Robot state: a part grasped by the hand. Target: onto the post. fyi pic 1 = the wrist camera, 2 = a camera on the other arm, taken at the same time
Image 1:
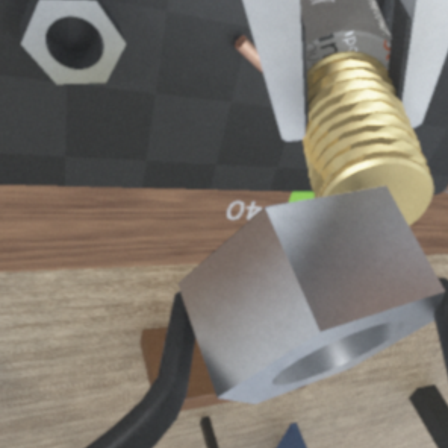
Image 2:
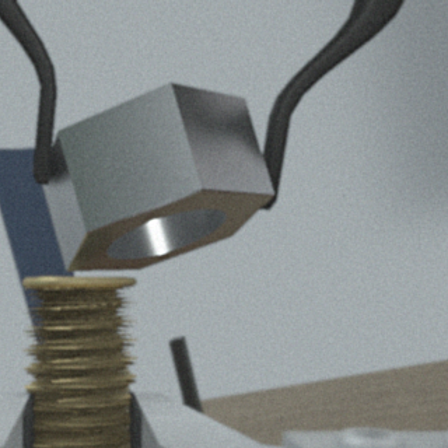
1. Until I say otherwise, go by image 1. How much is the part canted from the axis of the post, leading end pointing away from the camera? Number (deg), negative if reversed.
-16

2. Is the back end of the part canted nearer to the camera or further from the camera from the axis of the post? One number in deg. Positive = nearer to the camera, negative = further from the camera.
-16

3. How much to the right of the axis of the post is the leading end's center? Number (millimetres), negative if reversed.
-18

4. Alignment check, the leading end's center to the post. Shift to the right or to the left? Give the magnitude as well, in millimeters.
18 mm right

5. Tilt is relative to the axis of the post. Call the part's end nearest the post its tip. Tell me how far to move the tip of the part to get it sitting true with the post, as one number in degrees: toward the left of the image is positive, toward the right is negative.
-12°
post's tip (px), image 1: [376, 205]
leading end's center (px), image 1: [294, 254]
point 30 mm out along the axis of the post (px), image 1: [418, 340]
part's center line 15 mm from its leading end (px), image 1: [326, 326]
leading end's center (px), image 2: [166, 235]
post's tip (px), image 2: [79, 277]
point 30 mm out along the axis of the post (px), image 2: [78, 122]
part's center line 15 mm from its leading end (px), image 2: [146, 166]
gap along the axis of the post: 8 mm
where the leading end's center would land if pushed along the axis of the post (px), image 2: [166, 277]
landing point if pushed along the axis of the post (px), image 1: [288, 221]
